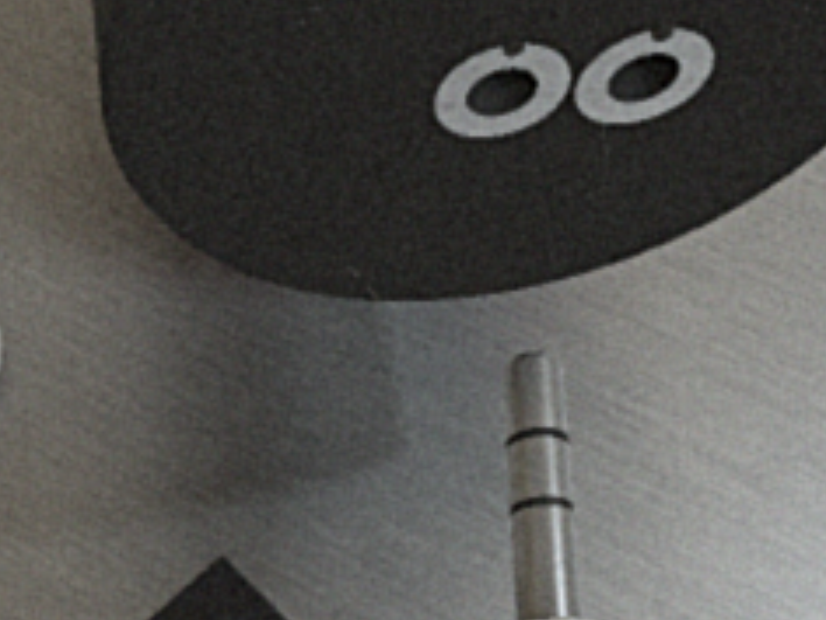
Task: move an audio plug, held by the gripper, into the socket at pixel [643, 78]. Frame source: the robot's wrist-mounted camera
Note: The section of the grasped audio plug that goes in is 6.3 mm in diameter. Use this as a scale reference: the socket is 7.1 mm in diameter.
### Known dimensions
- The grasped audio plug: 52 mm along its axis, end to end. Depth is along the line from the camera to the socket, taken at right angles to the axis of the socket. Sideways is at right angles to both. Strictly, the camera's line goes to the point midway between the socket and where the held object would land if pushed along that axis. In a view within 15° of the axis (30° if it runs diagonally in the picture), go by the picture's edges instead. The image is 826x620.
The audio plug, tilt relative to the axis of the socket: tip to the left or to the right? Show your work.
Tip at x=530, y=362
20 mm back along its center line: x=543, y=540
If it were straight, that would be at x=562, y=539
The difference has a component of 18.5 px to the left
At about 10.19 px/mm, that's 18.5 / 10.19 = 1.8 mm
Its back end leans asin(1.8 / 20) = 5° that way, so its tip points to the right
Answer: right
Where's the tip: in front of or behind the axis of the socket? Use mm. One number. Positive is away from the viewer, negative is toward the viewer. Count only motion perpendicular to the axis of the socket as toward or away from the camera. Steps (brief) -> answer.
Tip at x=530, y=362, socket at x=643, y=78
Gap along the axis ≈ 20.7 mm
Pushed straight in, it lands at x=500, y=192
Its miss has a component of 68.6 px away from the viewer
Scale that way ≈ 5.72 px/mm
Offset = 68.6 / 5.72 = 12.0 mm
Answer: 12.0
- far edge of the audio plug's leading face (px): x=533, y=371
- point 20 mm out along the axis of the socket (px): x=681, y=257
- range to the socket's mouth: 15.1 cm
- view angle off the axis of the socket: 54°
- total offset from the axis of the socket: 19.9 mm
